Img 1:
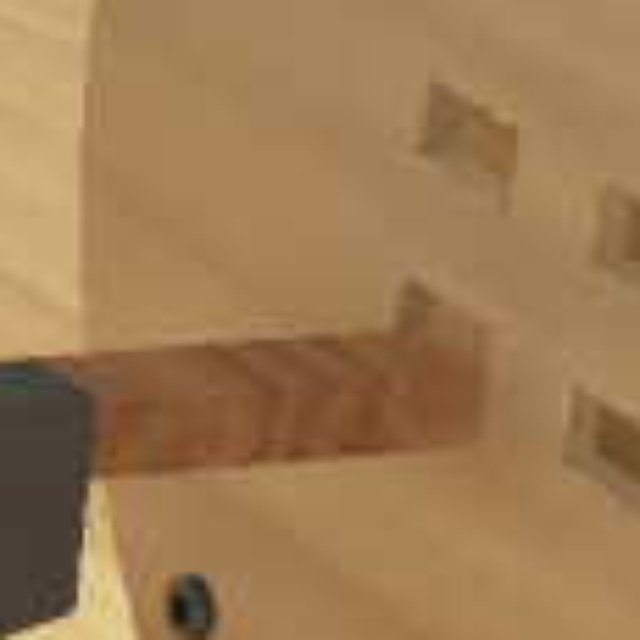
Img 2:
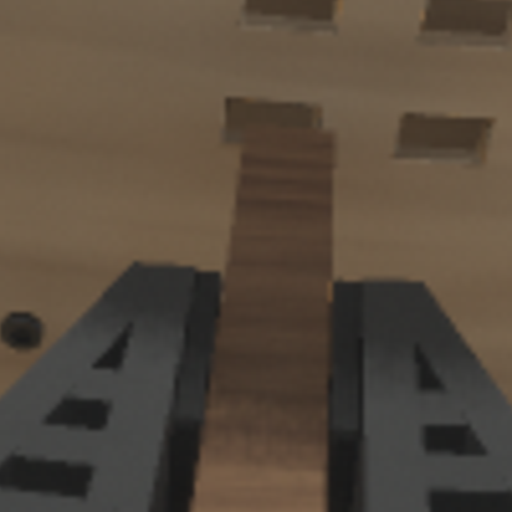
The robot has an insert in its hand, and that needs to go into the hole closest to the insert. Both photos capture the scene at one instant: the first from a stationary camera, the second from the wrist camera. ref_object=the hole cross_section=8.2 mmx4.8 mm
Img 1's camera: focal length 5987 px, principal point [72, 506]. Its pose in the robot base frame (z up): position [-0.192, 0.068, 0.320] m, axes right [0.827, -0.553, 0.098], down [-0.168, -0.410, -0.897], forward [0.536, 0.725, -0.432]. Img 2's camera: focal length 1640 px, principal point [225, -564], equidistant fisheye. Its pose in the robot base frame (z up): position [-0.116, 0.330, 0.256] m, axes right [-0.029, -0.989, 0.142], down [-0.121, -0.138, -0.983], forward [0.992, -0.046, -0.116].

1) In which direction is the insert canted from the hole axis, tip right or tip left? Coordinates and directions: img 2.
right
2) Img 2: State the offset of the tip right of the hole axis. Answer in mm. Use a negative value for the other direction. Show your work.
Tip at [288, 149], hole at [270, 125]
Gap along the axis ≈ 0.7 mm
Pushed straight in, it lands at [287, 145]
Its miss has a component of 14.6 px right
Scale that way ≈ 11.21 px/mm
Offset = 14.6 / 11.21 = 1.3 mm
Final answer: 1.3
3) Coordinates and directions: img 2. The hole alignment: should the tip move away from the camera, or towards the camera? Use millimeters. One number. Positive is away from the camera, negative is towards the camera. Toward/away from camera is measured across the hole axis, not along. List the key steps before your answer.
Img 2: tip at [288, 149], hole at [270, 125]
Img 1: tip at [446, 386], hole at [440, 341]
Let g be the gap along the axis, d the offset away from img 2's camera, and s the offset to the right in img 2
s ≈ 1.3 mm
In img 2 it looks 2.3 mm out along the axis: 0.52 g + 0.86 d - 0.01 s = 2.3
In img 1 it looks 0.2 mm out along the axis: 0.81 g + 0.16 d - 0.57 s = 0.2
Solving: g = 0.7 mm, d = 2.3 mm
Final answer: -2.3
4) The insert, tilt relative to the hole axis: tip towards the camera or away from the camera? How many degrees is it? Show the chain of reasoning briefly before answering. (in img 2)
If it were straight, the insert would be seen about 32° from end-on
It's seen about 28° from end-on
Its tail end leans 32 - 28 = 4° towards the camera, so its tip points away from the camera
Final answer: away, 4 deg
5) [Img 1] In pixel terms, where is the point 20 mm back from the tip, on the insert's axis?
[144, 411]
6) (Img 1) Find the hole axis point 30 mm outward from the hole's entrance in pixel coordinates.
[8, 425]
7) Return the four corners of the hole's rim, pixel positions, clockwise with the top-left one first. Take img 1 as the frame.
[403, 276], [489, 331], [478, 407], [393, 351]
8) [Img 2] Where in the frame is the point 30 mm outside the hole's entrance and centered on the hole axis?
[293, 327]
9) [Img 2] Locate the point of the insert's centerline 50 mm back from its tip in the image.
[258, 505]
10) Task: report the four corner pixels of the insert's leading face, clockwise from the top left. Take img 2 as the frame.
[245, 124], [334, 130], [331, 173], [242, 167]
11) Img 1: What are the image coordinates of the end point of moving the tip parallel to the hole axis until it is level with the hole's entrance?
[455, 384]
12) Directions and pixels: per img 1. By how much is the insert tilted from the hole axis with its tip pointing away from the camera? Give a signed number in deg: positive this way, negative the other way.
-4
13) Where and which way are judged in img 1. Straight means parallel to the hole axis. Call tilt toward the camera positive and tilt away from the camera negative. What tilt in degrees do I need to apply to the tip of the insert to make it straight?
-4°
